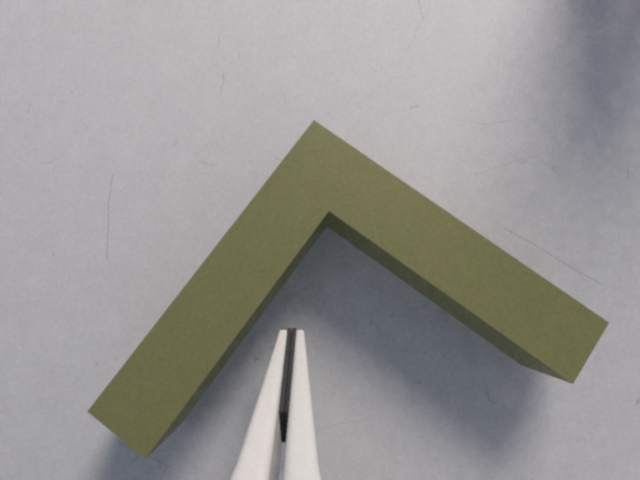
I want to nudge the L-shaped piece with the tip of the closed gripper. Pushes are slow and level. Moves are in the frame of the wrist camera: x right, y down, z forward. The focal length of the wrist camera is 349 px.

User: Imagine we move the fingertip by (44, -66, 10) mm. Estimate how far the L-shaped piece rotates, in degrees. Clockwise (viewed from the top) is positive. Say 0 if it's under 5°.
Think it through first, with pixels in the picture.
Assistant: The push goes from (292, 342) to (398, 180).
In the picture, it goes mostly up.
The center of mass is at (335, 274).
The push's line passes through the center of mass.
Pushing up, through the center of mass, slides it with almost no turn.
Answer: 0

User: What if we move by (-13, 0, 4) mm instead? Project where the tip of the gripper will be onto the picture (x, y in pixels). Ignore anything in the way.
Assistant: (260, 340)

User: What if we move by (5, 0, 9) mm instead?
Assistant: (305, 336)

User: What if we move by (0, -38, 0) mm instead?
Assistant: (292, 247)

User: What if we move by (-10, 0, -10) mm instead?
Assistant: (263, 350)

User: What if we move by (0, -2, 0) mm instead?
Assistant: (292, 338)
